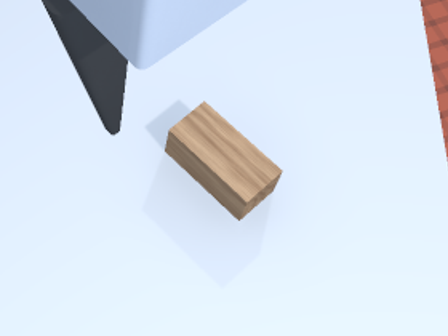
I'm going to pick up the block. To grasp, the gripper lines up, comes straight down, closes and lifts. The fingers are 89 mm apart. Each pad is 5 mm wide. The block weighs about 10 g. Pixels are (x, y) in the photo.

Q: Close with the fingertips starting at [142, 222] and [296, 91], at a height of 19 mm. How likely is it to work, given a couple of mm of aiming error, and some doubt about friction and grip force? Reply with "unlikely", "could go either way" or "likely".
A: could go either way
